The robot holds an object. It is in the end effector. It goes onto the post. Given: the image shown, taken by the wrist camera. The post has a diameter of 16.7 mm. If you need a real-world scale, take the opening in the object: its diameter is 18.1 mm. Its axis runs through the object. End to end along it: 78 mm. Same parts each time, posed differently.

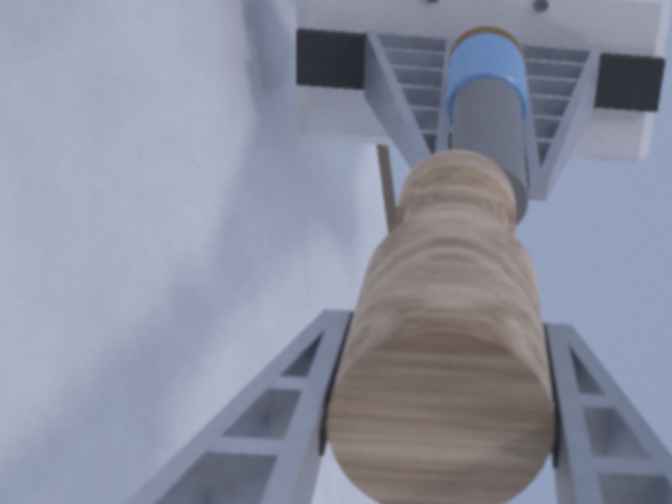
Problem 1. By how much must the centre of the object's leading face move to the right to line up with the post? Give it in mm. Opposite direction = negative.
6.3
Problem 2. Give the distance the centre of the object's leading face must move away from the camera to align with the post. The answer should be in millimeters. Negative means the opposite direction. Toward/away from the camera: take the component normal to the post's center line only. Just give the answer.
0.6

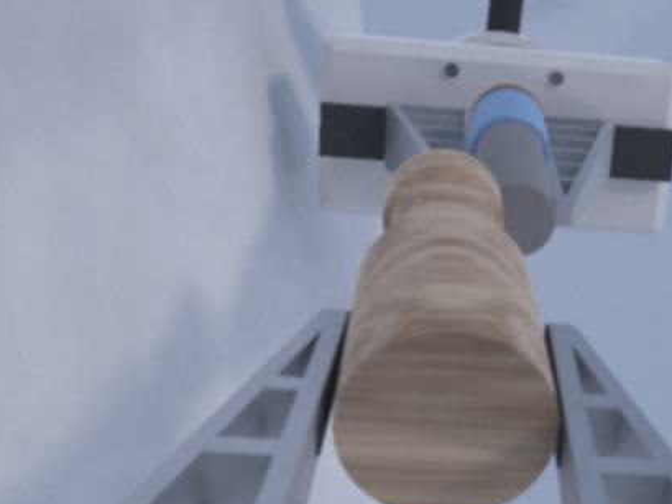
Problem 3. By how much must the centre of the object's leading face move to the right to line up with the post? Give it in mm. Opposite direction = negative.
14.9
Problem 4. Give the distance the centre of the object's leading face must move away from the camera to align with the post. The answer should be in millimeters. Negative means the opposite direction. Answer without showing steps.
4.4

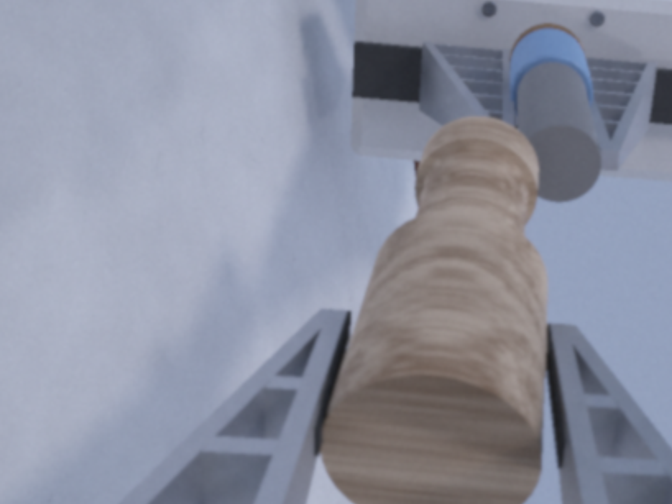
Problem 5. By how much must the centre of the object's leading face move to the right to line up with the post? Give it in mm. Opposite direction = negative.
16.1

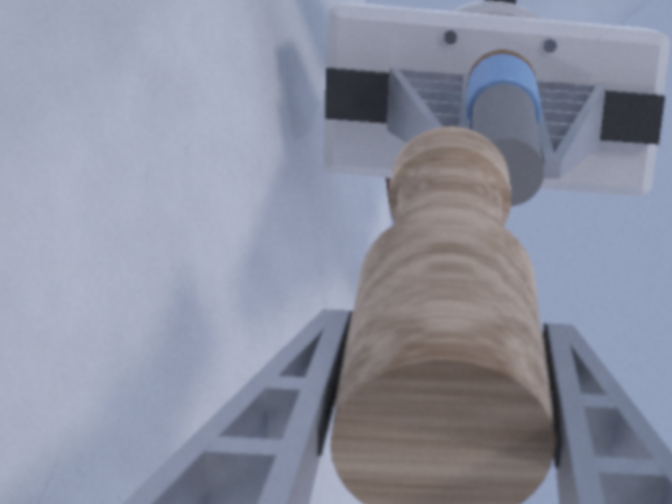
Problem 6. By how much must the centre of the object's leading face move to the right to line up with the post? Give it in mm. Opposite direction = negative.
12.1
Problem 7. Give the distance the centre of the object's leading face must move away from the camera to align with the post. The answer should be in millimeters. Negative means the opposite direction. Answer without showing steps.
6.9

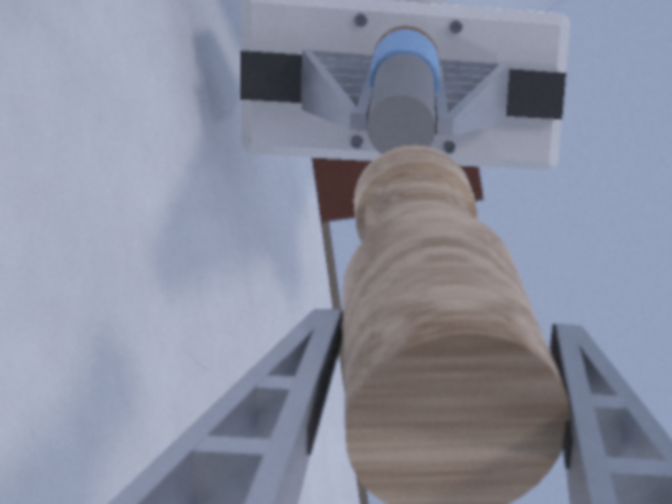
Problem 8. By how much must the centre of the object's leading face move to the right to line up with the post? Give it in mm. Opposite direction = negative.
-3.4
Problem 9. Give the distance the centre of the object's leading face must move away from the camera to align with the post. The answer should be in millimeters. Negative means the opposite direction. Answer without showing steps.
-1.4

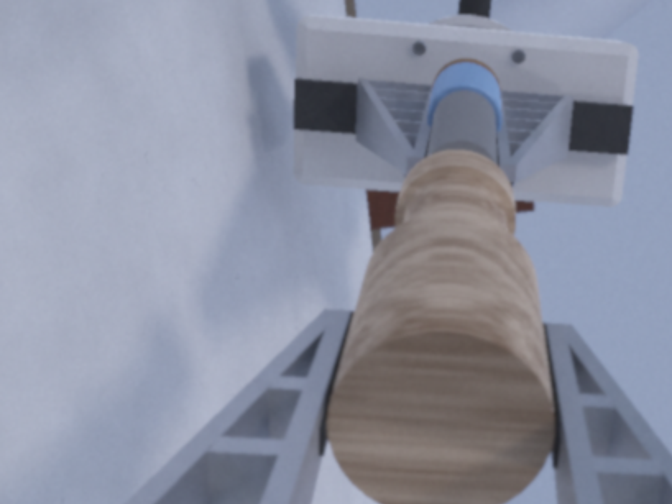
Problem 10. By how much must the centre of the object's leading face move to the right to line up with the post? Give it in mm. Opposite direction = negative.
0.5
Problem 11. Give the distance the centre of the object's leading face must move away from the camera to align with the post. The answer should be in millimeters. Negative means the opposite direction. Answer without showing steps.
1.9

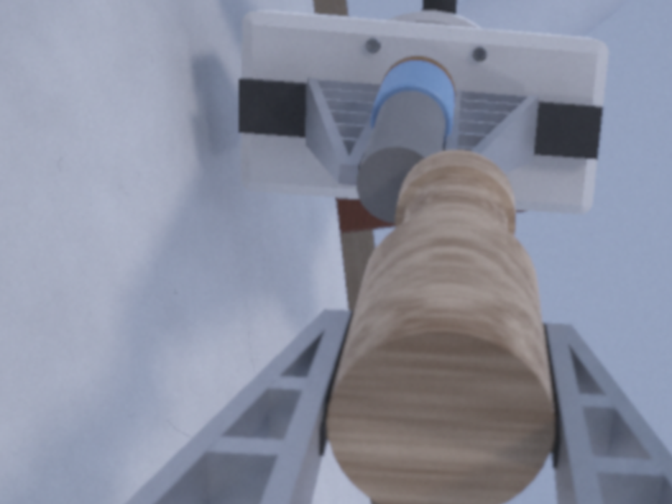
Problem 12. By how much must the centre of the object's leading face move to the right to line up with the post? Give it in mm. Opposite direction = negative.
-12.6
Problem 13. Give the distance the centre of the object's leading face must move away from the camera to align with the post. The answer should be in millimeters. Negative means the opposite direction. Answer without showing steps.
-1.2
